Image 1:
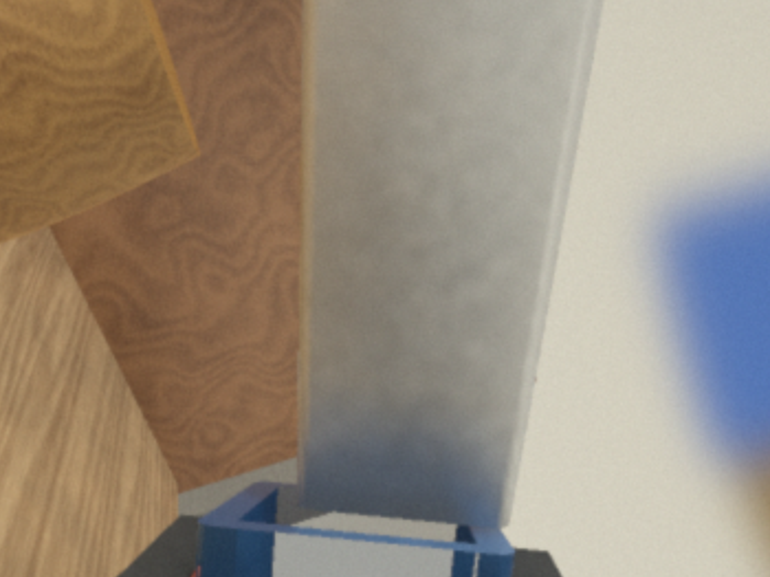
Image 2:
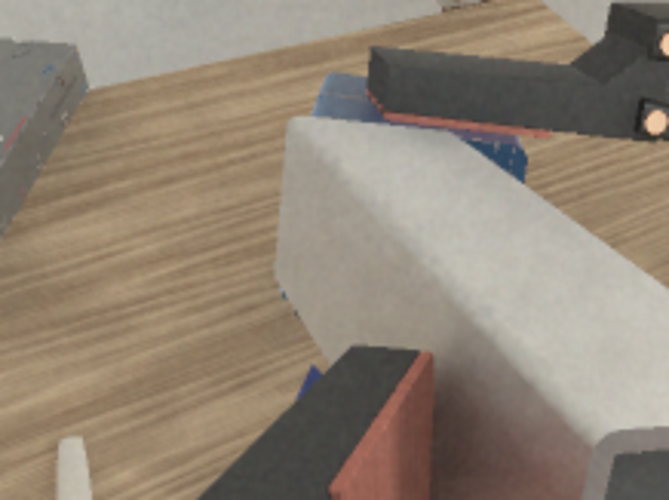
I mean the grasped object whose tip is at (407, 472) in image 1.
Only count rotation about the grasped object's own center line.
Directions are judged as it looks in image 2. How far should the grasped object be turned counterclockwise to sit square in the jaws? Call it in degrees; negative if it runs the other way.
+10.7

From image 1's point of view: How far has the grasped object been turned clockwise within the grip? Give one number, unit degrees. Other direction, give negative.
+10.7
